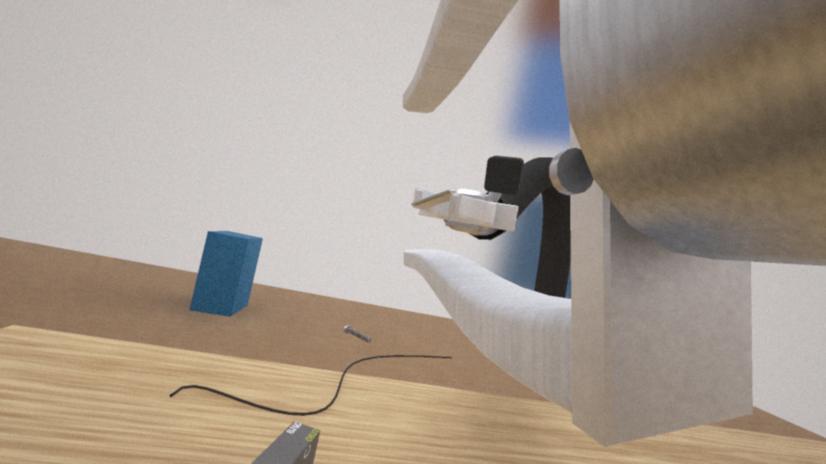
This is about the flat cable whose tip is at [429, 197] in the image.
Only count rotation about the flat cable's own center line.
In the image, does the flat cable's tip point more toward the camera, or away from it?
toward

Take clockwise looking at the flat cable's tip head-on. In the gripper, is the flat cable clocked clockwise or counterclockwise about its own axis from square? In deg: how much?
counterclockwise, 28.7°

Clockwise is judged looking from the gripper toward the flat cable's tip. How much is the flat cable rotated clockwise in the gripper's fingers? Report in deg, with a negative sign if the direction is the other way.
28.7

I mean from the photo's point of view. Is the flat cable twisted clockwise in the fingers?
no

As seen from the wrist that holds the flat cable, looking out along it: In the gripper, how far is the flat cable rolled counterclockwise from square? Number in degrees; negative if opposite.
-28.7
